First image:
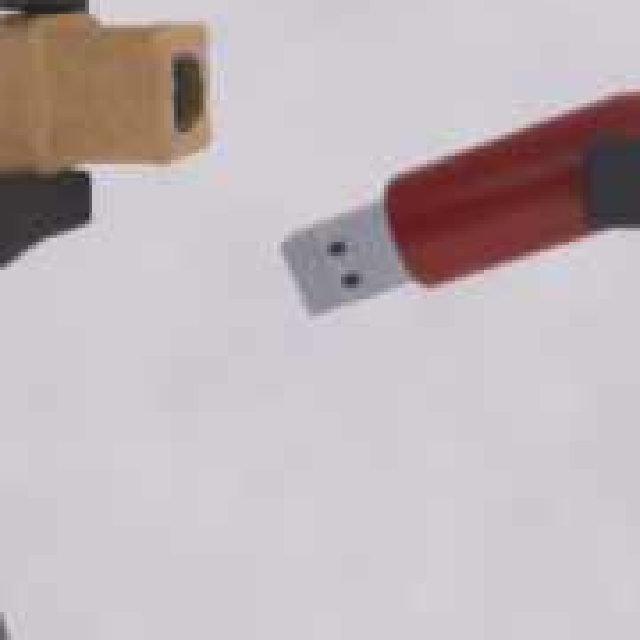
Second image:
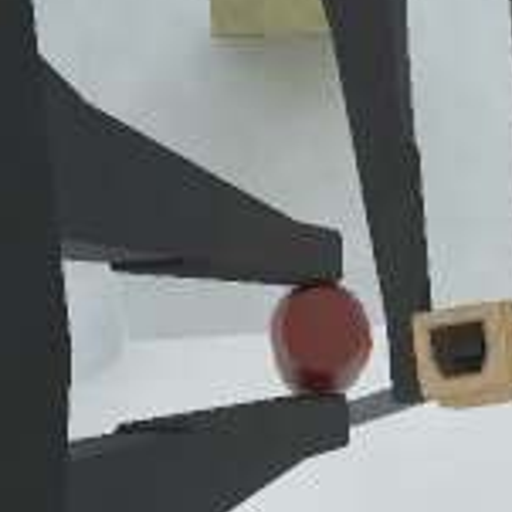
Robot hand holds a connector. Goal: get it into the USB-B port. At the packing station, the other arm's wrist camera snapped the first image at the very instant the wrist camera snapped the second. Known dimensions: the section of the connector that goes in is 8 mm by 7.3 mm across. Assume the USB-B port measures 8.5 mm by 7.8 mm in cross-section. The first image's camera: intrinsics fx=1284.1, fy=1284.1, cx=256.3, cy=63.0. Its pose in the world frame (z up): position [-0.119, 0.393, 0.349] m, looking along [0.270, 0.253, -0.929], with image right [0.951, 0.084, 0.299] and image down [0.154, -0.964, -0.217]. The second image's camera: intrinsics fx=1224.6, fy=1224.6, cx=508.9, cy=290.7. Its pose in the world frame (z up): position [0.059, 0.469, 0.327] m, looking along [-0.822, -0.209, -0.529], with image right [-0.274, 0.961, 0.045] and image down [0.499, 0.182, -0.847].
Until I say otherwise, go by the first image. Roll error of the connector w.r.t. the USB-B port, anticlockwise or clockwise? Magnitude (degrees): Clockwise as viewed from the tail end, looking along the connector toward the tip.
7 degrees anticlockwise
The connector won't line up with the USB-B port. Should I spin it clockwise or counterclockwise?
Spin it 7° clockwise.
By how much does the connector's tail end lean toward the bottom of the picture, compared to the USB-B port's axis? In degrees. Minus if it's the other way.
-21
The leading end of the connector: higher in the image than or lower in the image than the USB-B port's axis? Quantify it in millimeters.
18 mm lower
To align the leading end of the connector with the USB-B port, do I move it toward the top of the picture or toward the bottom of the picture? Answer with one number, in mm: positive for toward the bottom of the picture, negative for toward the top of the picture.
-18
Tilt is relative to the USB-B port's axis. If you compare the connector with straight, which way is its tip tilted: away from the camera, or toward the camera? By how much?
Away from the camera, 3 degrees
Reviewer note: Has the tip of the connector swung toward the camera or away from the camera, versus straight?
The tip has swung 3° away from the camera.
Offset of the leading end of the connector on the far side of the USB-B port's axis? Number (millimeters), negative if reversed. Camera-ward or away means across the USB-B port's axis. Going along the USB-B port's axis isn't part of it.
3
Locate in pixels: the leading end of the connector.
(302, 269)
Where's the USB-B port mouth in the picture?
(188, 91)
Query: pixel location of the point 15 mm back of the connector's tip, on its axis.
(434, 223)
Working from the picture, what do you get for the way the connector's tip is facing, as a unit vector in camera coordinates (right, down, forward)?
[-0.87, 0.36, 0.33]
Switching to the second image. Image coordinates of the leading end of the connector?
(316, 362)
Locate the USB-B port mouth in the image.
(459, 349)
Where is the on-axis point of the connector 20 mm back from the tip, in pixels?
(319, 348)
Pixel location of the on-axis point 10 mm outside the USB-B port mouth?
(443, 345)
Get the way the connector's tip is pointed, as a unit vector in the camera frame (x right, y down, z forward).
[-0.17, 0.14, 0.98]
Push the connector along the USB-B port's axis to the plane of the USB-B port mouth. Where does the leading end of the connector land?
(344, 365)
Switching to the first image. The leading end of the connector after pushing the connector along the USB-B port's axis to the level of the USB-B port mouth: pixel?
(192, 264)
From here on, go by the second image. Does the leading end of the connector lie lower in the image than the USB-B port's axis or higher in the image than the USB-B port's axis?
lower
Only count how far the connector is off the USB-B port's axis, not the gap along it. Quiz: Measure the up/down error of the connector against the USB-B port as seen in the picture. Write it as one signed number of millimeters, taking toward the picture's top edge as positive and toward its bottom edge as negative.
-6 mm
